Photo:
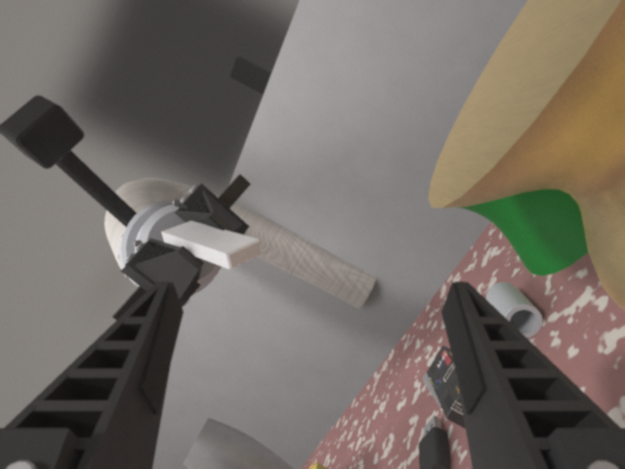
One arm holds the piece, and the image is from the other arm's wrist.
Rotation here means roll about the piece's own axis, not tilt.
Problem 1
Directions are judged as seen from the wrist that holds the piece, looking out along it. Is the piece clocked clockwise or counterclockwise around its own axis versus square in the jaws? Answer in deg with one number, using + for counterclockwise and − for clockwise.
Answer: 29.9
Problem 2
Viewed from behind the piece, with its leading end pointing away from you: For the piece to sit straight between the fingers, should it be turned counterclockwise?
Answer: No
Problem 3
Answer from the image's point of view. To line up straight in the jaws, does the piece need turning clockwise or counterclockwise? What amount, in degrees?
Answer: Counterclockwise, 29.9°
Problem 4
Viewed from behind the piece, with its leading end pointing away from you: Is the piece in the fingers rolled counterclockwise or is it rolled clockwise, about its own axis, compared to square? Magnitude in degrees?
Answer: Counterclockwise, 29.9°
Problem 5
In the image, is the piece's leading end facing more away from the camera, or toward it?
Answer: Toward
